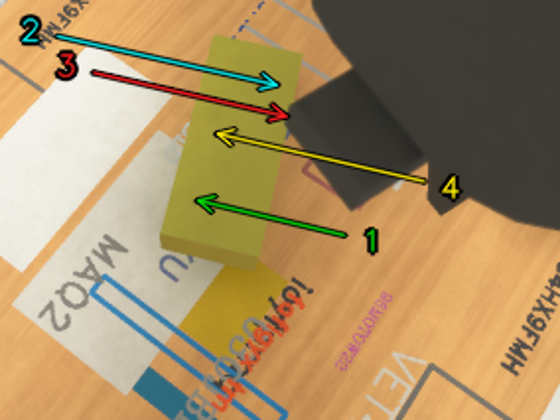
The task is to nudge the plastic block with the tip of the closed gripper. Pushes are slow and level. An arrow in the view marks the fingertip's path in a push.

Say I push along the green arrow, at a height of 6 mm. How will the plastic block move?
It slides, and turns clockwise by about 35° (seen from above).
